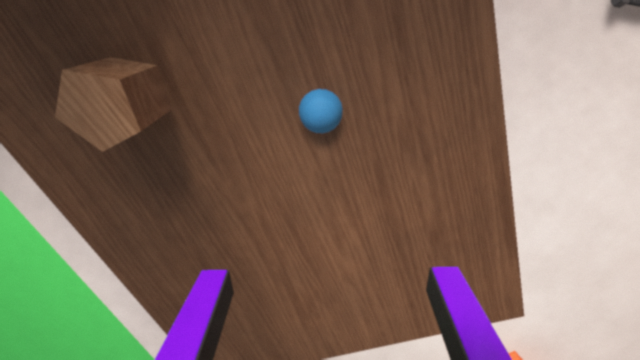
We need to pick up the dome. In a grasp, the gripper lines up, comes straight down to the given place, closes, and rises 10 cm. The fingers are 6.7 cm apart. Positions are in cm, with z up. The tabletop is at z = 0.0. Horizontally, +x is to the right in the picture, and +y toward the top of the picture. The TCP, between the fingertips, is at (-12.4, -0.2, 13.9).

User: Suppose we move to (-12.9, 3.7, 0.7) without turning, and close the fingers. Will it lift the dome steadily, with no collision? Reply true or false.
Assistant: false

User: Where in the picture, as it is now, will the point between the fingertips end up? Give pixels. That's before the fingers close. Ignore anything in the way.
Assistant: (320, 81)

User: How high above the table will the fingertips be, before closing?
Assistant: 0.7 cm

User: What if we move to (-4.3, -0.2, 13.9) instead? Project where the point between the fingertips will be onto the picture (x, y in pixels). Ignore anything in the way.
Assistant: (567, 282)

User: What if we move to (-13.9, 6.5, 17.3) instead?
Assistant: (245, 127)

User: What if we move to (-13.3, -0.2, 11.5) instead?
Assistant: (307, 235)

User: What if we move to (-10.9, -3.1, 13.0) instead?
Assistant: (366, 316)

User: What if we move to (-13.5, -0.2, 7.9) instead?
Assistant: (305, 191)

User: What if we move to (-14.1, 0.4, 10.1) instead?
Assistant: (289, 203)

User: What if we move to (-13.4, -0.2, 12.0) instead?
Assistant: (305, 244)

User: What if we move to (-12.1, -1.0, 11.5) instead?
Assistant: (335, 250)
